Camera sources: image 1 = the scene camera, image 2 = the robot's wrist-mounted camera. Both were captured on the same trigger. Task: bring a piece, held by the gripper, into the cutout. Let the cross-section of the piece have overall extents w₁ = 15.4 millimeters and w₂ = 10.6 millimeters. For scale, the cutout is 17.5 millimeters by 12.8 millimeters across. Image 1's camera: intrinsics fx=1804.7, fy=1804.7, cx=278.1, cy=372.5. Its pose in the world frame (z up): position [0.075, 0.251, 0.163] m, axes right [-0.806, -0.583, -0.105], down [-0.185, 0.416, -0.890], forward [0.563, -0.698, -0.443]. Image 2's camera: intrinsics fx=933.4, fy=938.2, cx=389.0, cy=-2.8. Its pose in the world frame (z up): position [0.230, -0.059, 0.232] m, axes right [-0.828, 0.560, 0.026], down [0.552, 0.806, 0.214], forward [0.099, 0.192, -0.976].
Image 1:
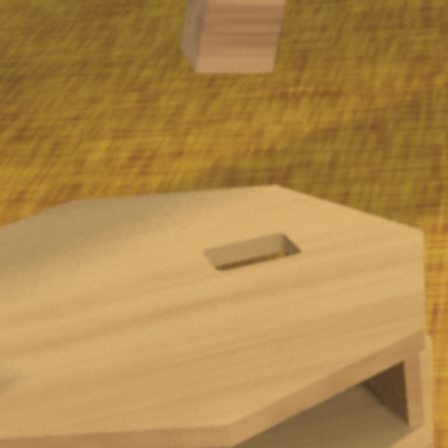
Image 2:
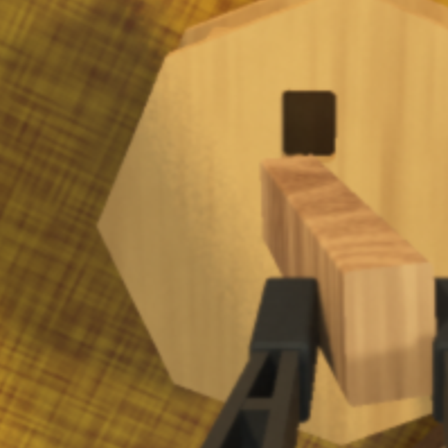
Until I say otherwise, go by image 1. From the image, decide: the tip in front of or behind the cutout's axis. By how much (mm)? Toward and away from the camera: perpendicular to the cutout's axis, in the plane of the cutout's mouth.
behind, 1.4 mm
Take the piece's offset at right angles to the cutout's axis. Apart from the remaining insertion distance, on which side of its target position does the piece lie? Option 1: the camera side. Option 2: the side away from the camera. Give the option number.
2
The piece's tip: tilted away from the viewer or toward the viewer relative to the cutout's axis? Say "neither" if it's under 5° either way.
away
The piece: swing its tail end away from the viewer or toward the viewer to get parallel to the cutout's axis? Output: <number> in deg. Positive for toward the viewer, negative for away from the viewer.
-10
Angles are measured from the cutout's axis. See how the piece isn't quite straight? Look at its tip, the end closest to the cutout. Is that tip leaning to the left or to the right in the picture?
Left
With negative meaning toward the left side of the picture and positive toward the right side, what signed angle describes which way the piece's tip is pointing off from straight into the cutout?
-15°
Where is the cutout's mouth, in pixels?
[251, 251]
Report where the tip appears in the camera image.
[226, 59]
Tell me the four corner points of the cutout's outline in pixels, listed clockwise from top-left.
[200, 250], [283, 231], [303, 252], [218, 272]
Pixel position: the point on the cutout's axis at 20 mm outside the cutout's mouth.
[239, 155]
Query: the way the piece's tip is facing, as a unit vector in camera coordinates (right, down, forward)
[-0.17, 0.80, 0.57]
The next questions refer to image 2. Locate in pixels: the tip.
[289, 197]
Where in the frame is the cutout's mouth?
[308, 126]
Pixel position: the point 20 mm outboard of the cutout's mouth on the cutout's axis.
[302, 159]
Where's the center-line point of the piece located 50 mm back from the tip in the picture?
[346, 273]
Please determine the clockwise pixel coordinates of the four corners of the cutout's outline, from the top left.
[280, 89], [336, 90], [335, 162], [280, 161]
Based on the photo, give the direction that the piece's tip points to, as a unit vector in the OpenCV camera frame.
[-0.26, 0.00, 0.97]
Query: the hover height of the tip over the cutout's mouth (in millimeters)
38.7 mm
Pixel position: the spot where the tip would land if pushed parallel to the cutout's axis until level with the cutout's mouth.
[302, 126]
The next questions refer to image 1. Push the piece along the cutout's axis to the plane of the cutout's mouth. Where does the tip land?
[249, 249]
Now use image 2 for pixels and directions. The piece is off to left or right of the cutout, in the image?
Left
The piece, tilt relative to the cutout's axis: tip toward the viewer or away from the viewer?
away
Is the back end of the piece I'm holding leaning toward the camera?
Yes.
